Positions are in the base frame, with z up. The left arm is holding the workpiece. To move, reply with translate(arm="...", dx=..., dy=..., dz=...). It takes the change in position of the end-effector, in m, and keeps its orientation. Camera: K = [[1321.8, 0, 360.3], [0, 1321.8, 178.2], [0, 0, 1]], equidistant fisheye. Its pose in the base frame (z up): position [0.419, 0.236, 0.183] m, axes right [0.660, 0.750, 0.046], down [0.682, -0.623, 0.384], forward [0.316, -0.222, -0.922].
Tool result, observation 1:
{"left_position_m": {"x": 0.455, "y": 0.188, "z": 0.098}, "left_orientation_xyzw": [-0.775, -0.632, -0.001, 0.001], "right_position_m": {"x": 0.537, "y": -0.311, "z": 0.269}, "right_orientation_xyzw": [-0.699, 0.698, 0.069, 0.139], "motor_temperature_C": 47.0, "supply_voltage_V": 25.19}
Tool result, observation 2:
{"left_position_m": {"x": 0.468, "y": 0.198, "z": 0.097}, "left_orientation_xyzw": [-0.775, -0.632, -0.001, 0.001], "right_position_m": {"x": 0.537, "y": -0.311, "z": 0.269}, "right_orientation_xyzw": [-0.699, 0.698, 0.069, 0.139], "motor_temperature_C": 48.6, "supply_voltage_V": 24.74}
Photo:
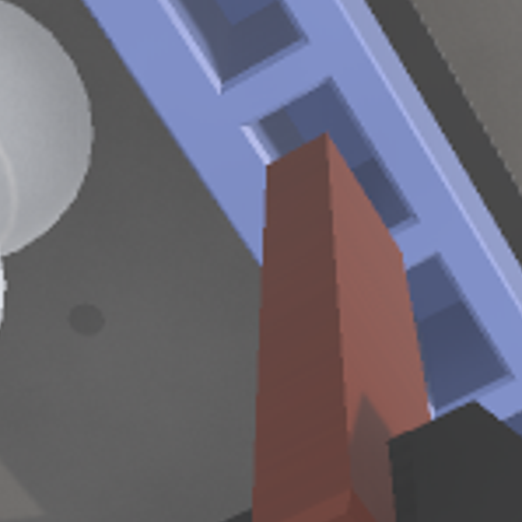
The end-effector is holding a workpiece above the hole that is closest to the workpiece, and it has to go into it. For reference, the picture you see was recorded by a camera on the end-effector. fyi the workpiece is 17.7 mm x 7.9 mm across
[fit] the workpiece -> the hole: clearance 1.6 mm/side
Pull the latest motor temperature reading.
48.6 C
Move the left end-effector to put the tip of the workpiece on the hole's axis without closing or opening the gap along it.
translate(arm="left", dx=0.000, dy=0.000, dz=0.000)
